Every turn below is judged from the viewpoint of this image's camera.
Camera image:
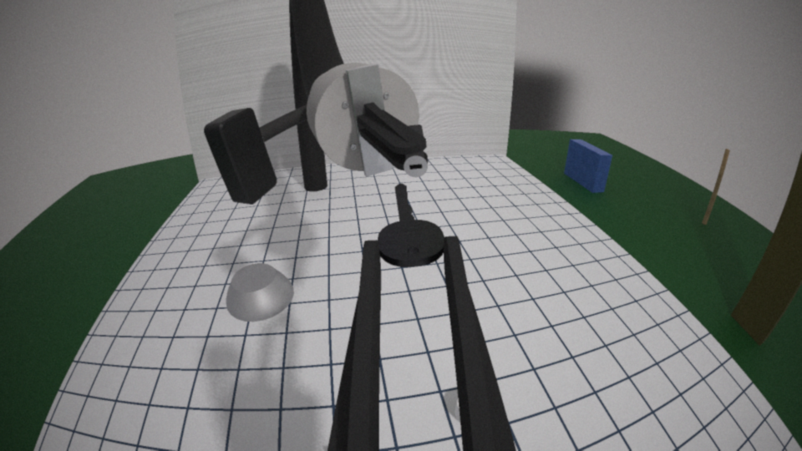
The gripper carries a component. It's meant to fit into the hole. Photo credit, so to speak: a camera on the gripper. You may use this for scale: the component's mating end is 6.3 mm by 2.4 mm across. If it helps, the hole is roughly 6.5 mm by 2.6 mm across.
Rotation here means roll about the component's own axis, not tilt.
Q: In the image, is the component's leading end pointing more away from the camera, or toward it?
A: away
